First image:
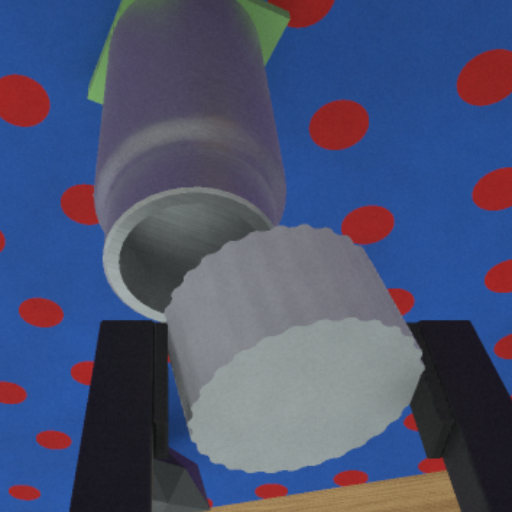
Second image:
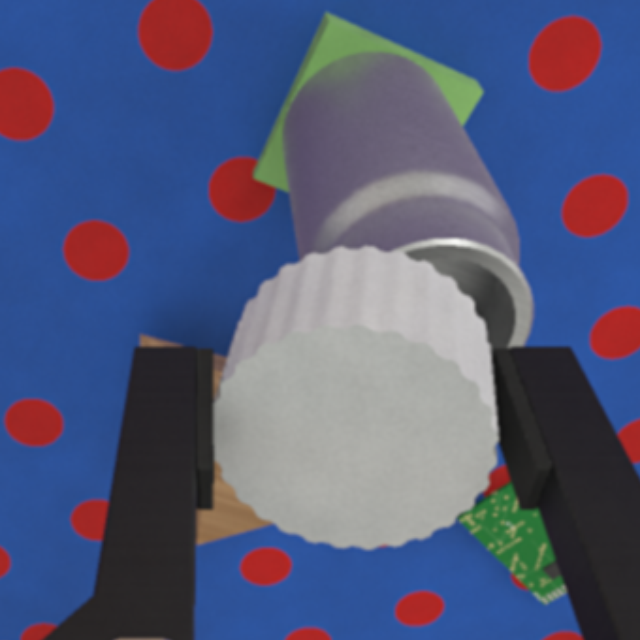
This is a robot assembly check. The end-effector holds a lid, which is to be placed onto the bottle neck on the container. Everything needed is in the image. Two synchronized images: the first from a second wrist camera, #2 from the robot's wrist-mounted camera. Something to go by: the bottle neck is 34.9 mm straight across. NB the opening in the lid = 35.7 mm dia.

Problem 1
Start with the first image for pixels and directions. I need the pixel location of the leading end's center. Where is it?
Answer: (269, 311)

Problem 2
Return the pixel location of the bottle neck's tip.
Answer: (192, 264)

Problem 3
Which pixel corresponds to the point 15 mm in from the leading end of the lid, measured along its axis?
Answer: (293, 371)

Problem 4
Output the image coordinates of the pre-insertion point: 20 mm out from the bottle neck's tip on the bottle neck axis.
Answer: (195, 337)

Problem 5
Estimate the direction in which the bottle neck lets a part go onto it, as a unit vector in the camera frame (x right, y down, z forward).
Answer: [0.00, -0.73, 0.68]

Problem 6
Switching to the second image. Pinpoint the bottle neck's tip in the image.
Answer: (431, 330)

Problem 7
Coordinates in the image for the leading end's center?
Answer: (358, 359)

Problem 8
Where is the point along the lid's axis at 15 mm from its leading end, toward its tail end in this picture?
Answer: (352, 415)

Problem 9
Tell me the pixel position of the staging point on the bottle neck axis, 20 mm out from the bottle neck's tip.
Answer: (456, 402)

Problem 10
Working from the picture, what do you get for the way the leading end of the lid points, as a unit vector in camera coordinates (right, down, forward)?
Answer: [0.19, -0.59, 0.79]

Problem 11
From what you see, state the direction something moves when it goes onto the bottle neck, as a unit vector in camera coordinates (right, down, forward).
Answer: [0.00, -0.62, 0.79]

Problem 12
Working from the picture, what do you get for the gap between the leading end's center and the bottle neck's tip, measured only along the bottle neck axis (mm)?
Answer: 11.3

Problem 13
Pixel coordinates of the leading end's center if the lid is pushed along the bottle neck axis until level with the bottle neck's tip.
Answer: (350, 321)

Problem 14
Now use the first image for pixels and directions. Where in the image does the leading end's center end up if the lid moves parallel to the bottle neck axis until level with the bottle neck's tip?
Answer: (264, 272)

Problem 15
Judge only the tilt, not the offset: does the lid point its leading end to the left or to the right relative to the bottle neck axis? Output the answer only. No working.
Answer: left

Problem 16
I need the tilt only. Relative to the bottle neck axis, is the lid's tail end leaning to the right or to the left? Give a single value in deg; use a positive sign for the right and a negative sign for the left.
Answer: 10.8

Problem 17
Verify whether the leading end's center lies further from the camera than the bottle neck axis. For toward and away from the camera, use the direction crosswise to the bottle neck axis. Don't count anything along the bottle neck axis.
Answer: yes

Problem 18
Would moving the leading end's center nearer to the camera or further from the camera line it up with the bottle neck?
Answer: nearer

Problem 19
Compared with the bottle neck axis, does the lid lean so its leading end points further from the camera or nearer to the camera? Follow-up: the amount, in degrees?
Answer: 3.0° nearer

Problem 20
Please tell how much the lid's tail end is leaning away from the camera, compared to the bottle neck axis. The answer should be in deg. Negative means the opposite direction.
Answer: 3.0

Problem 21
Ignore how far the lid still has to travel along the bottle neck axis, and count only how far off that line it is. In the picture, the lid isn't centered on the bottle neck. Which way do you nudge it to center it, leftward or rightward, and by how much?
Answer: Leftward, 13.8 mm
